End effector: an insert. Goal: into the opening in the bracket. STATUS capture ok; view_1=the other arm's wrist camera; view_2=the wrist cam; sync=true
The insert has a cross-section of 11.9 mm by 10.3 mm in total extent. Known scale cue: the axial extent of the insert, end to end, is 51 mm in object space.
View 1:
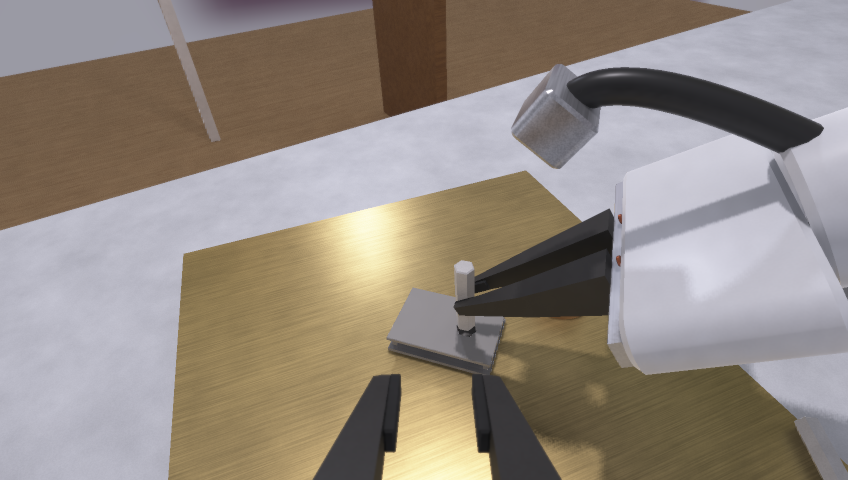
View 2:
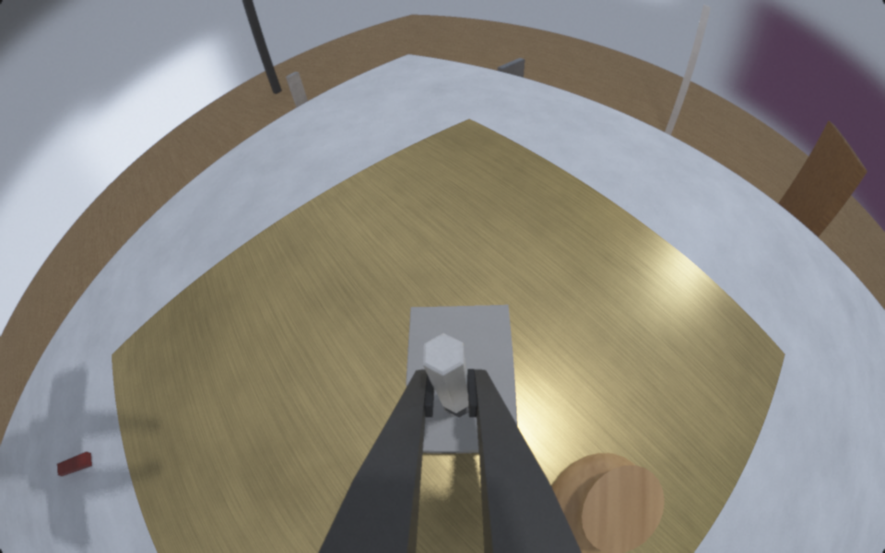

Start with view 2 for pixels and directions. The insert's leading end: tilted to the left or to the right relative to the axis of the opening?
right
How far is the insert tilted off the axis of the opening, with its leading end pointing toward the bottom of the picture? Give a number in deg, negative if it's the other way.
1
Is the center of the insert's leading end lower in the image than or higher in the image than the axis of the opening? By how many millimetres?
0 mm
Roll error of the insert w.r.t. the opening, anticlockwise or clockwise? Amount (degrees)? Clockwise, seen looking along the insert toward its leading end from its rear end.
0°
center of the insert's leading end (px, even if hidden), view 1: [465, 324]
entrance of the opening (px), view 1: [466, 328]
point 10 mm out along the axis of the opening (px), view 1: [466, 317]
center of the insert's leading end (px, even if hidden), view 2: [456, 399]
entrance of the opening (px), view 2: [458, 402]
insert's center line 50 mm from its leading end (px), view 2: [443, 354]
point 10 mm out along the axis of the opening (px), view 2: [458, 397]
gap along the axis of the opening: 5 mm
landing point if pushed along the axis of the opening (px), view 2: [456, 401]
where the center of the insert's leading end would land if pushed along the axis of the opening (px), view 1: [465, 329]
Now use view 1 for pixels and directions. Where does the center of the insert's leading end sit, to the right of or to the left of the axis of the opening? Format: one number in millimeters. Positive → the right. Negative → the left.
-1
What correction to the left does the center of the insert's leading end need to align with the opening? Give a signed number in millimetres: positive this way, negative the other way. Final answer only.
-1
